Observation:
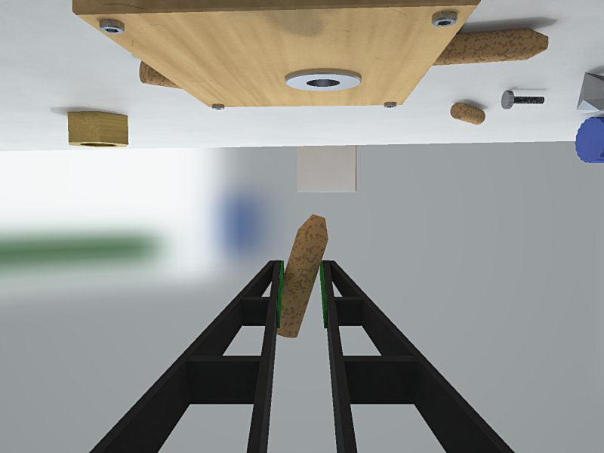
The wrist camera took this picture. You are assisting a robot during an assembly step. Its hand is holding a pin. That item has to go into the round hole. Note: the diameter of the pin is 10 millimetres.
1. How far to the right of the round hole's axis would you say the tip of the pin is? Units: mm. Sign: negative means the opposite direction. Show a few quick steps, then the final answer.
Leading end at [318, 216], round hole at [323, 83]
Gap along the axis ≈ 41.1 mm
Pushed straight in, it lands at [319, 82]
Its miss has a component of 3.9 px to the left
Scale that way ≈ 3.25 px/mm
Offset = 3.9 / 3.25 = 1.2 mm
So: -1.2
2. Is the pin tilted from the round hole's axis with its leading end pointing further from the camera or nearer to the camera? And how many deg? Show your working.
If it were straight, the pin would be seen about 93° from end-on
It's seen about 93° from end-on
Its tail end leans 93 - 93 = 0°
So: 0°
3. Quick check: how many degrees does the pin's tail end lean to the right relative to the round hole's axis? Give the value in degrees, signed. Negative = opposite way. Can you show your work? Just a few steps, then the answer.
Leading end at [318, 216]
30 mm back along its center line: [290, 306]
If it were straight, that would be at [318, 310]
The difference has a component of 28.2 px to the left
At about 3.15 px/mm, that's 28.2 / 3.15 = 9.0 mm
Its tail end leans asin(9.0 / 30) = 17° that way, so its leading end points to the right
So: -17
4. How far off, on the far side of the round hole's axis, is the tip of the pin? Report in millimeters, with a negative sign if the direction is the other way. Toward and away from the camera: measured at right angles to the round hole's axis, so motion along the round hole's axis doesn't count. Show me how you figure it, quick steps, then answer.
Leading end at [318, 216], round hole at [323, 83]
Gap along the axis ≈ 41.1 mm
Pushed straight in, it lands at [319, 82]
Its miss has a component of 0.6 px nearer to the camera
Scale that way ≈ 0.73 px/mm
Offset = 0.6 / 0.73 = 0.8 mm
So: -0.8
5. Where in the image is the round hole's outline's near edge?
[323, 79]
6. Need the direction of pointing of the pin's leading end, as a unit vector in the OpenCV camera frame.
[0.30, -0.95, -0.08]
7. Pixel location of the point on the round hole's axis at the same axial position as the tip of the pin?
[322, 216]
